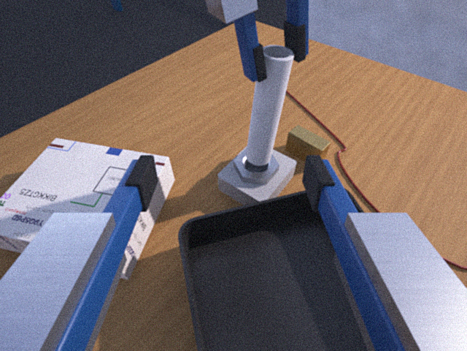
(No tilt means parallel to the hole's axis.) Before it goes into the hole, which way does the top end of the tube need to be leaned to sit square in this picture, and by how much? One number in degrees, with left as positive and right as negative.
3°
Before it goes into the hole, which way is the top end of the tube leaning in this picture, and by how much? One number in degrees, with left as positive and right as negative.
-3°
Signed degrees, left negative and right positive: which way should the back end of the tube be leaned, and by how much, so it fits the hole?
-3°
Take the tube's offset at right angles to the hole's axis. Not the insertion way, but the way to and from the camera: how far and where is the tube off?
2.9 mm too close to the camera
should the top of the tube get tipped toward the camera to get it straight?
yes
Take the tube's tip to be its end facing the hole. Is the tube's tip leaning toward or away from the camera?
It's leaning toward the camera.
